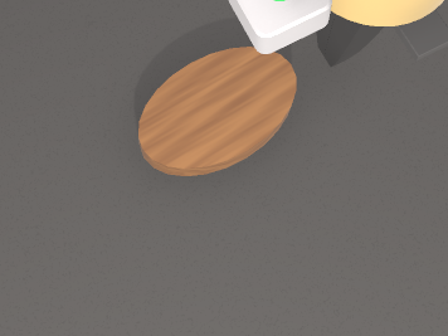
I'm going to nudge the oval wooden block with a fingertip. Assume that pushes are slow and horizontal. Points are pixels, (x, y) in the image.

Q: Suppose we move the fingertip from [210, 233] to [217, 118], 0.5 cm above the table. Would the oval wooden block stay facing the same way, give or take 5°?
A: Yes.
